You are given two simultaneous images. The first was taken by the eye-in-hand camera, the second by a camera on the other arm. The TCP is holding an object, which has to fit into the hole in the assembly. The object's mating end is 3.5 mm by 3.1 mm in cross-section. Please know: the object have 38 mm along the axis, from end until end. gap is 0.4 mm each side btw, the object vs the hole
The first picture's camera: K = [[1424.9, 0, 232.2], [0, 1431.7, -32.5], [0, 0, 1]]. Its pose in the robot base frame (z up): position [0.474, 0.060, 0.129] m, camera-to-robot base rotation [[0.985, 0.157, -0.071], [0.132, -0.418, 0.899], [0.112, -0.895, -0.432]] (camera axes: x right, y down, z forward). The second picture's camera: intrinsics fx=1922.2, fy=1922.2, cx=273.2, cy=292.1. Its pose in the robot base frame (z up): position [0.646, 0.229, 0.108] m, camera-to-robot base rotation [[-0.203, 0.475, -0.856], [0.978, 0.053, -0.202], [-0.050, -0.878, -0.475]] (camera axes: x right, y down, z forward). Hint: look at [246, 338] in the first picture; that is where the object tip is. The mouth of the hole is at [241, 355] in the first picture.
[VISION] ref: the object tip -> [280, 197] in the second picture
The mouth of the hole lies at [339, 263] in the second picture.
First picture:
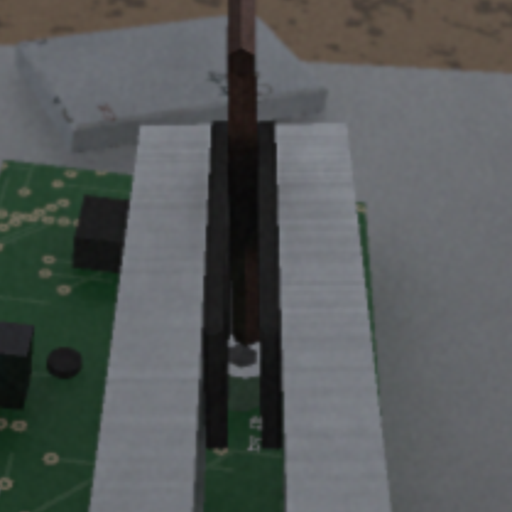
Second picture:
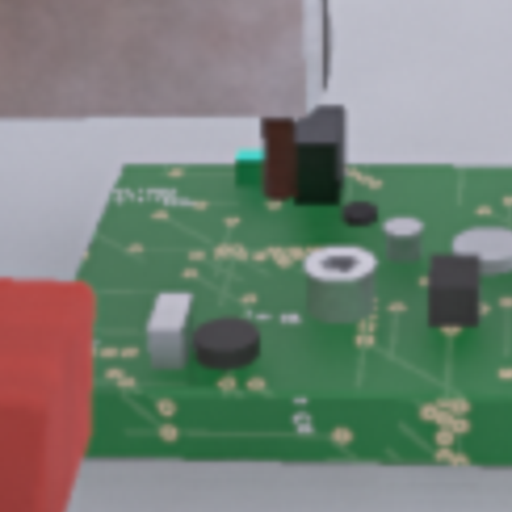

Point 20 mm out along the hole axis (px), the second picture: [333, 87]
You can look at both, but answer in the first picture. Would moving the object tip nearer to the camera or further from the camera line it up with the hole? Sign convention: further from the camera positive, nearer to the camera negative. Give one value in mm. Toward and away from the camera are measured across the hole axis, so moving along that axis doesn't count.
6.0
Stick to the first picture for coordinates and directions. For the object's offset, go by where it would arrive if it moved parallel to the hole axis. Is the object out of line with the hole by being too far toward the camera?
Yes
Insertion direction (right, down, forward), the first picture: [-0.11, 0.89, 0.43]
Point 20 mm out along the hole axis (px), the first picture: [261, 218]
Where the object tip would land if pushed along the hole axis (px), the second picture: [283, 262]
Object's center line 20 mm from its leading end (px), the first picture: [244, 190]
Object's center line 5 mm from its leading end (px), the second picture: [278, 151]
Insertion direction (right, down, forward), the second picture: [0.05, 0.88, 0.48]
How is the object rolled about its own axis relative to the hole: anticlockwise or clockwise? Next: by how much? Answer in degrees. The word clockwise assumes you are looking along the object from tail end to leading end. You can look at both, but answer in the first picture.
Hard to tell from this view: somewhere between 14° clockwise and 15° anticlockwise. I'd look again from closer, or from another side.
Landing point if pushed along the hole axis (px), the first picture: [239, 390]
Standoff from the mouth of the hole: 7.7 mm
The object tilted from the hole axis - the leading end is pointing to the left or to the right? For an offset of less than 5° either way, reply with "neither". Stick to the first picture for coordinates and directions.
Right
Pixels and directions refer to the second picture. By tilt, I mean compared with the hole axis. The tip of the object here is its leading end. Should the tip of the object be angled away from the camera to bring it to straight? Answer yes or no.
yes
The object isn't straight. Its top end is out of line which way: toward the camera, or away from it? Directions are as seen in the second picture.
away
